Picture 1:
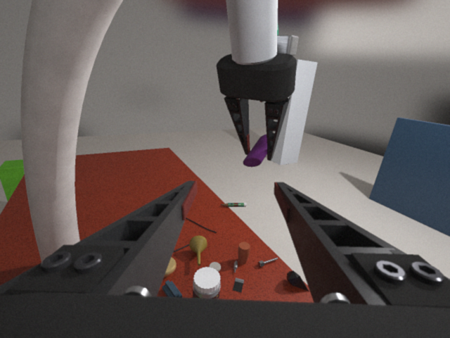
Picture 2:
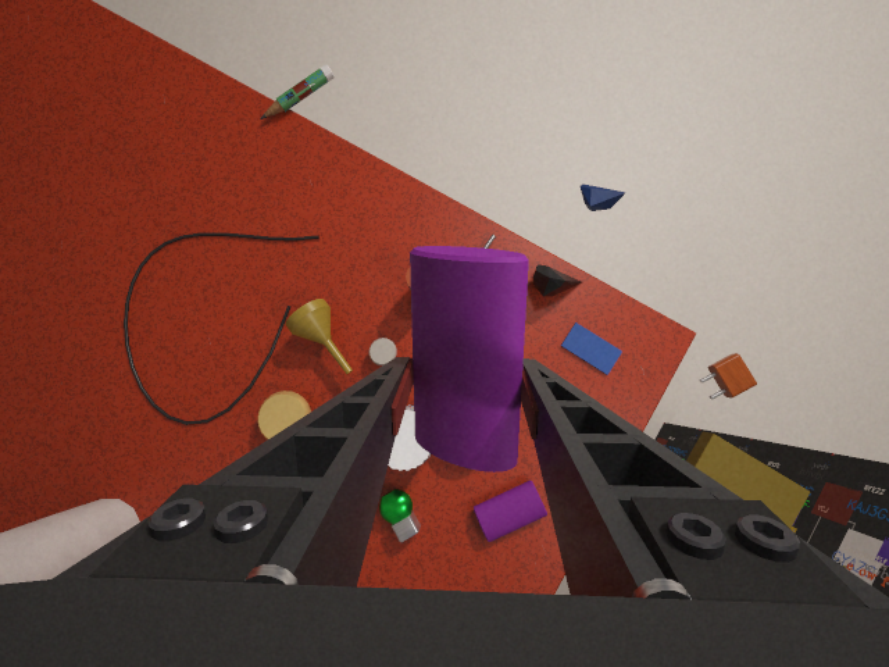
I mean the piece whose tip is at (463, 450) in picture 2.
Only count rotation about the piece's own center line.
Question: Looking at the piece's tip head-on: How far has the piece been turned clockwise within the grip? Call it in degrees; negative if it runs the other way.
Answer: -30
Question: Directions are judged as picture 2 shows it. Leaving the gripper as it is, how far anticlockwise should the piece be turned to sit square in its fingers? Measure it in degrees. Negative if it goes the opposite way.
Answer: +30
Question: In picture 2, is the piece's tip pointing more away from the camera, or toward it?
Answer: Away
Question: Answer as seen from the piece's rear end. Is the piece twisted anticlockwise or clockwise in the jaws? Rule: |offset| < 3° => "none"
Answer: Clockwise
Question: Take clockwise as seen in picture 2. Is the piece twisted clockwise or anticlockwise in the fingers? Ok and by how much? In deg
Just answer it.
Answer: 30° clockwise
